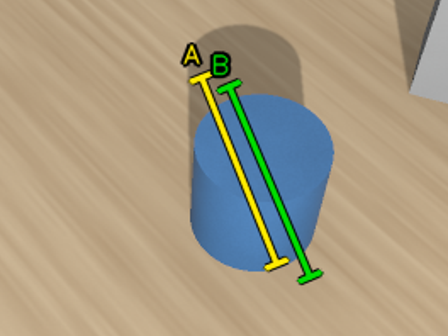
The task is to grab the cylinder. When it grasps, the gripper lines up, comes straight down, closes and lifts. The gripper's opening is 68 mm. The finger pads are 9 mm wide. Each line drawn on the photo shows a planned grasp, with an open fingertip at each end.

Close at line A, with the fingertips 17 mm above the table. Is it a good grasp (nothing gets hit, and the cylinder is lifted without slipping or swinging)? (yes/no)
yes
